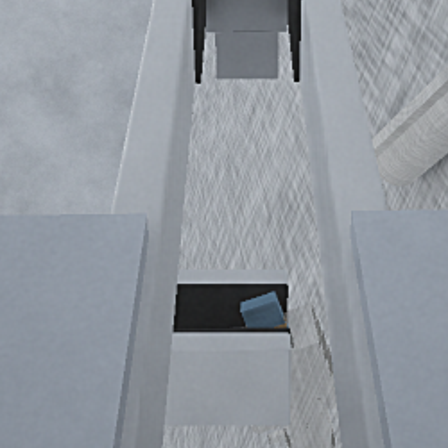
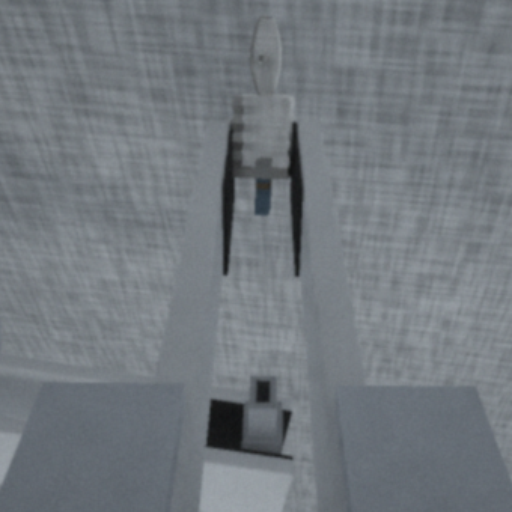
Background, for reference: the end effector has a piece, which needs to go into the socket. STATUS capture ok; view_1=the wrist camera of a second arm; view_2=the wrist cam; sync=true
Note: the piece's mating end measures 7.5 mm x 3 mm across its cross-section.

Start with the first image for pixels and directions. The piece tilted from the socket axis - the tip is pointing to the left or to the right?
left
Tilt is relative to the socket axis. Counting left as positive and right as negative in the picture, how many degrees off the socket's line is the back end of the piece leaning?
-18°
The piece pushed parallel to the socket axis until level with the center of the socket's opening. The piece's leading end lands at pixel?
x=256, y=74
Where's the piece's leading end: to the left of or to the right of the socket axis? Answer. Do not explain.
right
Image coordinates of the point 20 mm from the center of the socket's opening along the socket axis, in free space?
x=248, y=167
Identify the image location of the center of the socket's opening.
x=247, y=72
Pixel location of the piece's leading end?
x=257, y=301
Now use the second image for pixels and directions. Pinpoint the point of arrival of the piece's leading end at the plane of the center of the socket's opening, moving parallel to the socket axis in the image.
x=260, y=386
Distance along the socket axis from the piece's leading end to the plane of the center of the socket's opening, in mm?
50.5 mm
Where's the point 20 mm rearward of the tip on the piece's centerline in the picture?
x=264, y=122
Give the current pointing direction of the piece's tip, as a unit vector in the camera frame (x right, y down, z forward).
[-0.02, 0.99, 0.15]
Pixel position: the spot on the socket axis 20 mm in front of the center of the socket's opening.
x=264, y=327
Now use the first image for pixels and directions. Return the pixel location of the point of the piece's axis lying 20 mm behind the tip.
x=288, y=377
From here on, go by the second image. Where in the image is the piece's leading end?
x=263, y=212
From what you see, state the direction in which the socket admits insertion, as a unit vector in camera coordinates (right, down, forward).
[-0.02, 0.89, 0.45]
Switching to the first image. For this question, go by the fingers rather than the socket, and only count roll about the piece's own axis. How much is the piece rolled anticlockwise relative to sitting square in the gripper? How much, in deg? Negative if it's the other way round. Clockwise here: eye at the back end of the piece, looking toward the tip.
-5
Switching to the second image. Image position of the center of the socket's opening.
x=263, y=390
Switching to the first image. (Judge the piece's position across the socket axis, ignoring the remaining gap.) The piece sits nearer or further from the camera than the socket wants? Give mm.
Nearer, 0.7 mm.
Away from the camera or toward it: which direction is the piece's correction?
Away from the camera.
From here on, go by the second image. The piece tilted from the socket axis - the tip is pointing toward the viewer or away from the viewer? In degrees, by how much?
18° toward
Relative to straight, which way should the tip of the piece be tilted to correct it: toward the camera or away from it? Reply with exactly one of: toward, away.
away
